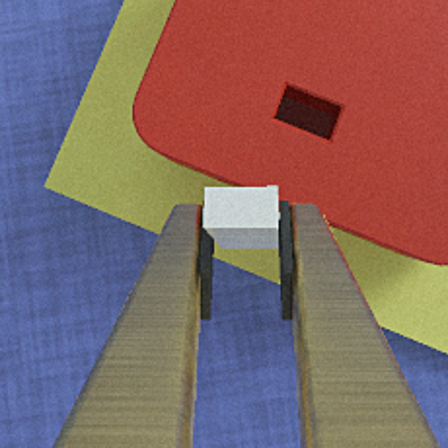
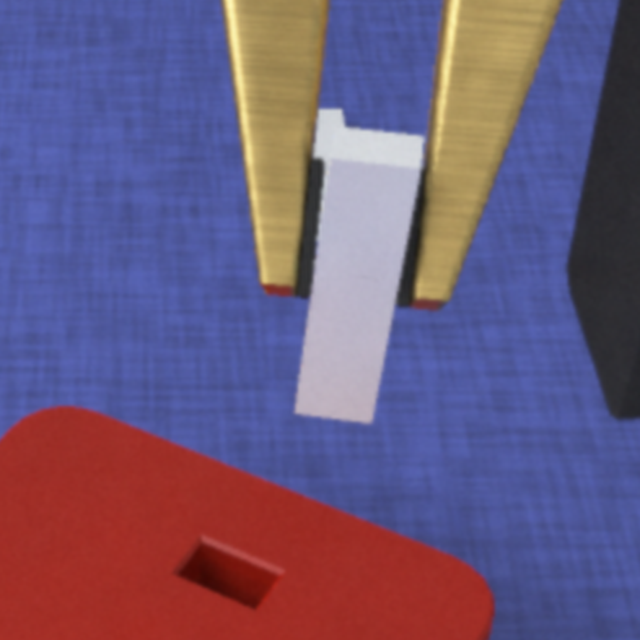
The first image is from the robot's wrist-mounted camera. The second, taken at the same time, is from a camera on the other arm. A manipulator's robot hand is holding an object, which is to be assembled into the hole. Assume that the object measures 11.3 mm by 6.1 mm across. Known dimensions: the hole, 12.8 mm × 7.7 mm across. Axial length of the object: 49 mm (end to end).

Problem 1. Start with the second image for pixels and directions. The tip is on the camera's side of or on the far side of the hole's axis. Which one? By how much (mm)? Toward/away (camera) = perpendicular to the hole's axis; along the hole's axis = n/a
Far side, 24.3 mm
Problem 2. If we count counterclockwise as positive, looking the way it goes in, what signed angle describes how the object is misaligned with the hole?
22°
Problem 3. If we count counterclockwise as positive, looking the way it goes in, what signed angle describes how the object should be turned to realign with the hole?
-22°
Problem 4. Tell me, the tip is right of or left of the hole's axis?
Right
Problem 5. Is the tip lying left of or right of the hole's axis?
Right
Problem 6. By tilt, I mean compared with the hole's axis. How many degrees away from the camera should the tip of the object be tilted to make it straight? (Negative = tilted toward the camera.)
-6°
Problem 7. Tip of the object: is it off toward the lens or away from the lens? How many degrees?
Away from the lens, 6°
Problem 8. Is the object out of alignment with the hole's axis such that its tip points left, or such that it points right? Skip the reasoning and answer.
Left
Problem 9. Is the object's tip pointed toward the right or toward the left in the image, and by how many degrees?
Toward the left, 2°
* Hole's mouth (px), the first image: (308, 112)
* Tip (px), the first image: (250, 232)
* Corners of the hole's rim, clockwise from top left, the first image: (286, 84), (342, 106), (329, 140), (273, 118)
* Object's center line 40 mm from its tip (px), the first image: (243, 212)
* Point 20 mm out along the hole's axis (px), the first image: (314, 103)
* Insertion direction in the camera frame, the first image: [0.00, 0.22, 0.97]
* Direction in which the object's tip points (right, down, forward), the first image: [0.04, 0.32, 0.95]
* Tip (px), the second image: (334, 402)
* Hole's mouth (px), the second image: (228, 572)
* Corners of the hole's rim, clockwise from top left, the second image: (202, 538), (280, 572), (255, 606), (176, 572)
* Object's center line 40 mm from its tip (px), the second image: (368, 199)
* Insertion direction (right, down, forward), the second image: [0.02, 0.71, 0.71]
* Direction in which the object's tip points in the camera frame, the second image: [0.00, 0.63, 0.78]
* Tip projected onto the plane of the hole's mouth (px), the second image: (328, 462)
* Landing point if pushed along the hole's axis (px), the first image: (250, 231)
